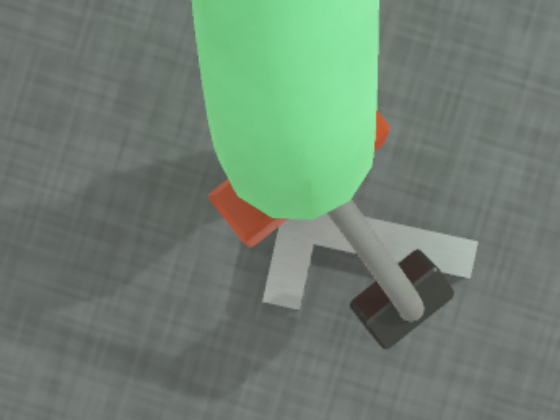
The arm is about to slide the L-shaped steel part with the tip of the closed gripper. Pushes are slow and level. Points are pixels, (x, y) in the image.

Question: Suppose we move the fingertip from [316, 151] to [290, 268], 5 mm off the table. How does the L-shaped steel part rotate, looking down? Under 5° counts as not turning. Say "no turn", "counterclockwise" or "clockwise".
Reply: counterclockwise
